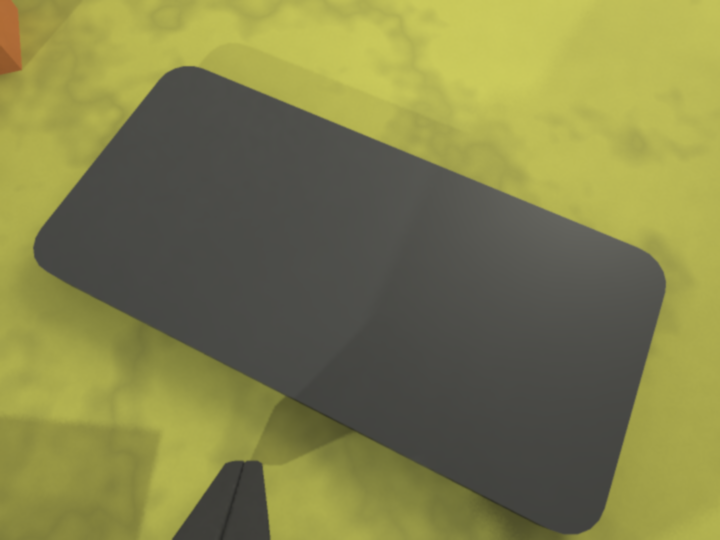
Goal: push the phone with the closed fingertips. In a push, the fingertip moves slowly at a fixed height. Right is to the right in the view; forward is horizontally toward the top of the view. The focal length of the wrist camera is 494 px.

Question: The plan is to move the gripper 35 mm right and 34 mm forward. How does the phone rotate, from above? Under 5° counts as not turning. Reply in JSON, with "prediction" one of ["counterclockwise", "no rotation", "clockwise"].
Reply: {"prediction": "counterclockwise"}

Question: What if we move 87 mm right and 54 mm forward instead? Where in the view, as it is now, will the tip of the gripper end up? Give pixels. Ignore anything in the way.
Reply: (598, 247)

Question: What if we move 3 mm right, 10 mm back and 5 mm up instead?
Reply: (252, 522)

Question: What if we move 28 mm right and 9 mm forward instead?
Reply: (373, 429)
